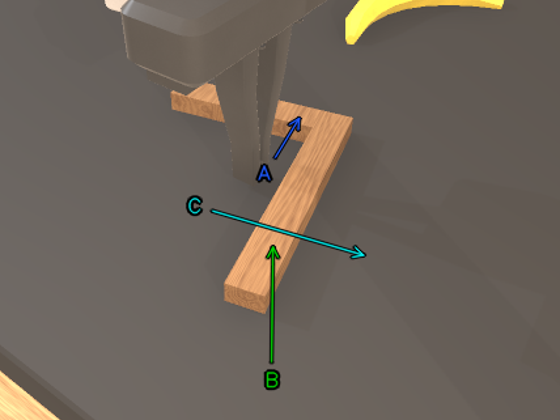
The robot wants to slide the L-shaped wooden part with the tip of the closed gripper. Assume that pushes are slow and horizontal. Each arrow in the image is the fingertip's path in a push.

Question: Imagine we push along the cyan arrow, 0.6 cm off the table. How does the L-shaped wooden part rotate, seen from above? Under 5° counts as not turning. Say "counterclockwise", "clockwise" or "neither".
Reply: counterclockwise

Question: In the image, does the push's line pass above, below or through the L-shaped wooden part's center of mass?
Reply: Below it

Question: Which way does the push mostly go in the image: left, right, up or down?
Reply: right
